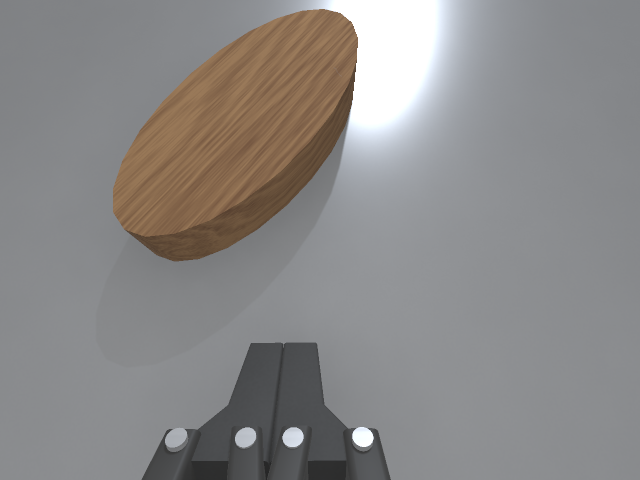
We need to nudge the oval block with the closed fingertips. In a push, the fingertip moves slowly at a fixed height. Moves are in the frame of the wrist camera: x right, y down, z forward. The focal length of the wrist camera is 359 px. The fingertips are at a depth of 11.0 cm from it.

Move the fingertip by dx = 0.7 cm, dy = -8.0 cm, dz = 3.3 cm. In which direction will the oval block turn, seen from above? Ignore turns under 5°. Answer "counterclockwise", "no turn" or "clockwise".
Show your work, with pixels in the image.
The push goes from (284, 359) to (309, 132).
In the image, it goes mostly up.
The center of mass is at (253, 127). Projected to the push's height, it's at (254, 131).
The push's line passes right of the center of mass.
Pushing up, right of the center of mass, turns it counterclockwise.
Answer: counterclockwise
